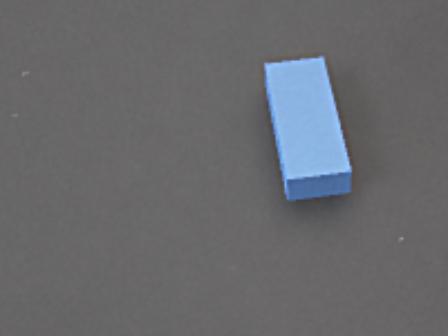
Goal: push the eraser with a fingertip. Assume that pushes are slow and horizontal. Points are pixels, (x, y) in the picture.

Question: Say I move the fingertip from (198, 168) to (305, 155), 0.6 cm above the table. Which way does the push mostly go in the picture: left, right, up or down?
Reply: right

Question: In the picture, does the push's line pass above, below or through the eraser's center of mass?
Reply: Below it

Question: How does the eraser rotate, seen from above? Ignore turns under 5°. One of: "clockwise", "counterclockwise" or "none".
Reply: counterclockwise
